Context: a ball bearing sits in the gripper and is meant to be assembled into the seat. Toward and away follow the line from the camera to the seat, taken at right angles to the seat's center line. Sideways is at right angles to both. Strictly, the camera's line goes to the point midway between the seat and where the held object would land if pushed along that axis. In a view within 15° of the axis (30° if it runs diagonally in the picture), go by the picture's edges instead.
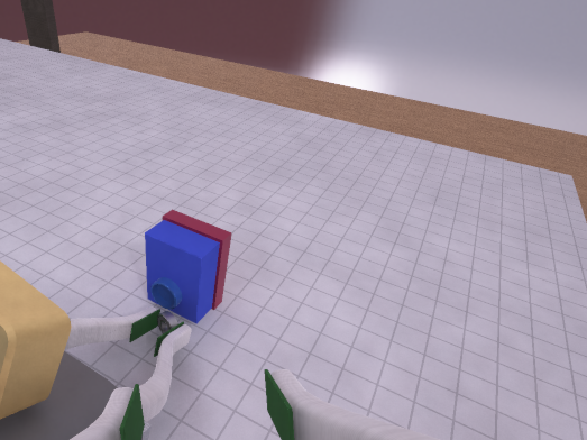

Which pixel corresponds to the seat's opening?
(163, 296)
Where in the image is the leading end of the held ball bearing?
(171, 323)
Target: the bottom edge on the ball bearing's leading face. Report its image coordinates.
(178, 335)
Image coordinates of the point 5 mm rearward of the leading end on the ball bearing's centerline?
(165, 326)
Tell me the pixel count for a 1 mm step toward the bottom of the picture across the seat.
1.4
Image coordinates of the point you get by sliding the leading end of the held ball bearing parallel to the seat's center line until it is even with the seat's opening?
(179, 315)
